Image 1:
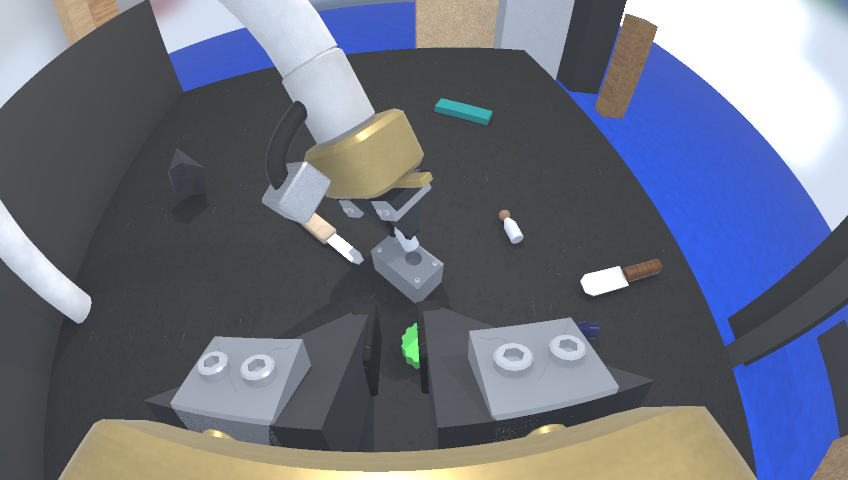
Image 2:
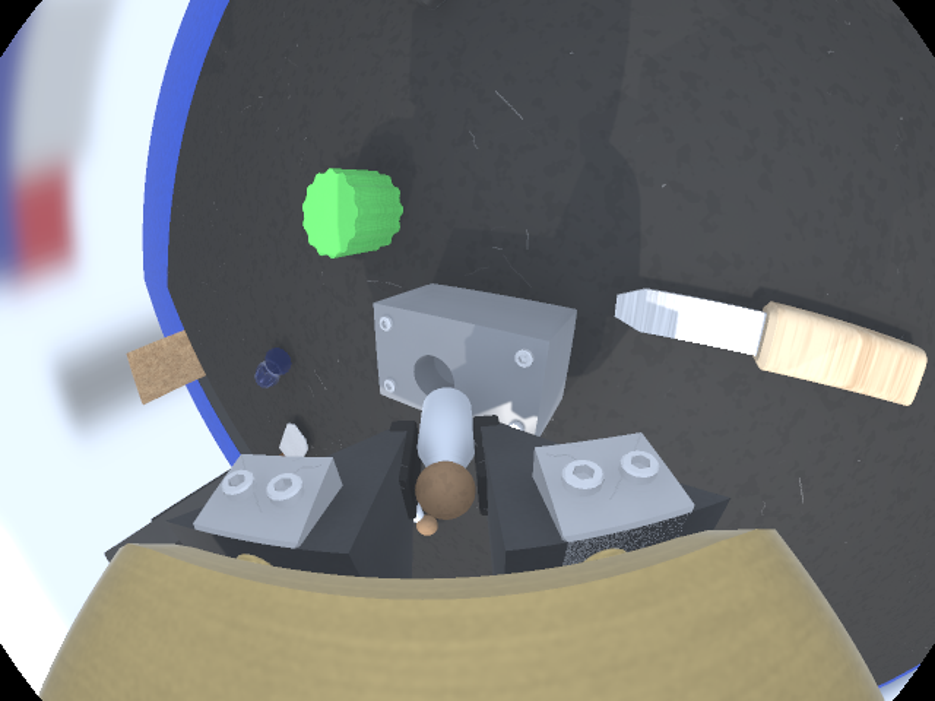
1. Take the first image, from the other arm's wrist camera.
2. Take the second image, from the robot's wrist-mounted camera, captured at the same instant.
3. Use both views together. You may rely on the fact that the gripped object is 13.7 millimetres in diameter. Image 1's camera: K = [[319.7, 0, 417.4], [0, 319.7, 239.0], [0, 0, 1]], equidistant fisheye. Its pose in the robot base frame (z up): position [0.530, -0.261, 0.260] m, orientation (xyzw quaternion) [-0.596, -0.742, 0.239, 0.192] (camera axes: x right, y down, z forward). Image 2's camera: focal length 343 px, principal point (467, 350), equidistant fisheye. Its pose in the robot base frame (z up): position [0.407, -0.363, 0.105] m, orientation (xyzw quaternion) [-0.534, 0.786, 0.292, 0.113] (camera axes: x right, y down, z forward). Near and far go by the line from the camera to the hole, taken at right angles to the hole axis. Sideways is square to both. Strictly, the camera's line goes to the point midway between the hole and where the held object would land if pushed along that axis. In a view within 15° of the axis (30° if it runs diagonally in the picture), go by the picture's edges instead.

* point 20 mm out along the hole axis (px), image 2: (388, 409)
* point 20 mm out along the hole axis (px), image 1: (413, 244)
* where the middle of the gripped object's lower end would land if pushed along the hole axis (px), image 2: (453, 402)
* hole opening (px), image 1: (413, 258)
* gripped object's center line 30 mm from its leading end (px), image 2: (445, 481)
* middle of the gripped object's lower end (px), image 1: (411, 246)
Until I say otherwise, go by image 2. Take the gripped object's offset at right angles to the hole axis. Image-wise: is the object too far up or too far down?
Too far down
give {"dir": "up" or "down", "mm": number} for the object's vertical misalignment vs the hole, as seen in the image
{"dir": "down", "mm": 9}
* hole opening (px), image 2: (433, 378)
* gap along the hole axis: 4 mm
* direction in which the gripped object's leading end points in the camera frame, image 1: [0.41, 0.76, 0.50]
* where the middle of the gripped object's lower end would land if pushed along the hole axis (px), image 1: (411, 249)
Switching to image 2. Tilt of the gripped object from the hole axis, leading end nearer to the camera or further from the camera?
further
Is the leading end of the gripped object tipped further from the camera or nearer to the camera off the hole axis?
further
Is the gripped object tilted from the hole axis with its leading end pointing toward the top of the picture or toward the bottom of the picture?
up
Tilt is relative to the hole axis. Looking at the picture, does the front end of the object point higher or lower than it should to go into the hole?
higher
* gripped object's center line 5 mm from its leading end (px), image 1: (409, 242)
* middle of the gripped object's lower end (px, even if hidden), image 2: (446, 408)
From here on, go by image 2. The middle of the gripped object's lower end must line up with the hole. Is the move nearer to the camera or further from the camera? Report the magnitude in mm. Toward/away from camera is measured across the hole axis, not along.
further, 1 mm
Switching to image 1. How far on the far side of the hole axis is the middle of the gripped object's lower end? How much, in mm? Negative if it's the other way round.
+9
